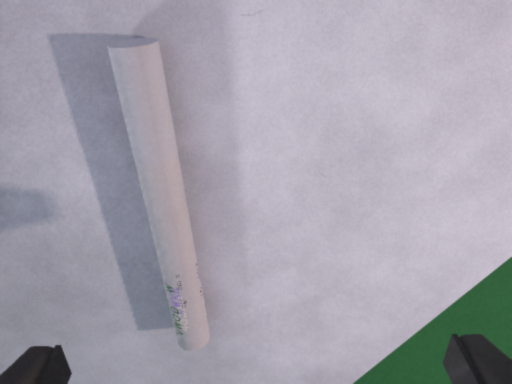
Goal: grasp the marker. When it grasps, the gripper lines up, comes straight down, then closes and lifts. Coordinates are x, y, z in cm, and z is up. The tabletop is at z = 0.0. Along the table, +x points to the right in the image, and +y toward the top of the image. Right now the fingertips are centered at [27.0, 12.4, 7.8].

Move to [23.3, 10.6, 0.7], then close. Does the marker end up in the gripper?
Yes.

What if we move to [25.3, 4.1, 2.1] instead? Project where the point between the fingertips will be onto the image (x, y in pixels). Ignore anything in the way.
[219, 368]

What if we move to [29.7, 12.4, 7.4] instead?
[360, 341]

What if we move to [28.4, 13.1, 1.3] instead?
[292, 198]
